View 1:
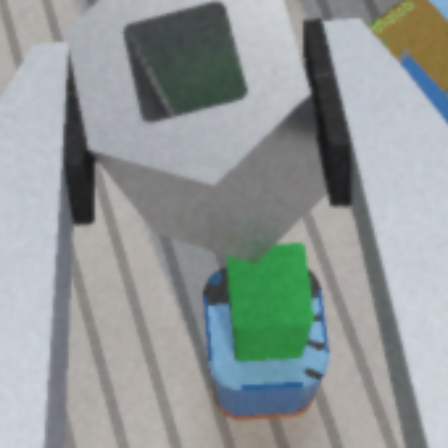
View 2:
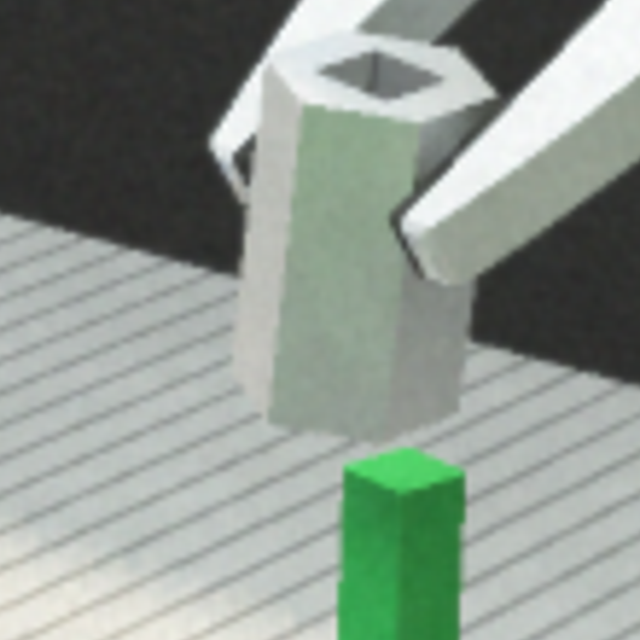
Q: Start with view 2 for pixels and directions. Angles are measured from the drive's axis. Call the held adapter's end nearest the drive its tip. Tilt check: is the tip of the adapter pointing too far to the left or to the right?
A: left
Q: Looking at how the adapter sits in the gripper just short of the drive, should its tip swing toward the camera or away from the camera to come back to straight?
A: Its tip should swing 5° toward the camera.
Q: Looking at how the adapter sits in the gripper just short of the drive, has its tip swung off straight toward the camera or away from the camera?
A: Its tip has swung 5° away from the camera.
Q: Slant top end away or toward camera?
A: away
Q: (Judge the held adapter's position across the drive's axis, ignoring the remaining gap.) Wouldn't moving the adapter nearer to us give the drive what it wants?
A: No
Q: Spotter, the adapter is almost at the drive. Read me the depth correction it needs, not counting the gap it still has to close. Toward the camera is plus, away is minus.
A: -10.5 mm
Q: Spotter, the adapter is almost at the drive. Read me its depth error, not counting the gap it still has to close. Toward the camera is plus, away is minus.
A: +10.5 mm
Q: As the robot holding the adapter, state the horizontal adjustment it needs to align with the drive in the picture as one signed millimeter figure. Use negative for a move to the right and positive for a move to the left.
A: -6.5 mm
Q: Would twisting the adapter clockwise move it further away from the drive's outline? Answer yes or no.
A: No
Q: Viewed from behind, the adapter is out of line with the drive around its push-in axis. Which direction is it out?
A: Counterclockwise
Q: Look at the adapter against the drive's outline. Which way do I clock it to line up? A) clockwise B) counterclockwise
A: A
